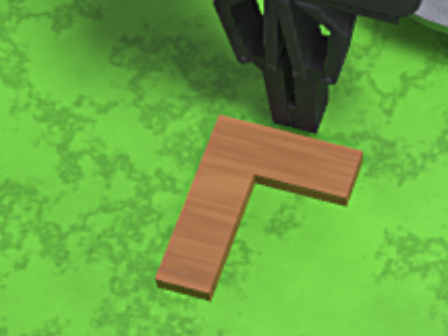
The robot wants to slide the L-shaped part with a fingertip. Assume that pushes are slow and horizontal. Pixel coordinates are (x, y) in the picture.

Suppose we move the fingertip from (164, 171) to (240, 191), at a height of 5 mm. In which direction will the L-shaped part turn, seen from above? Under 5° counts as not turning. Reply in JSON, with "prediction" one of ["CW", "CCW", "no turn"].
{"prediction": "no turn"}
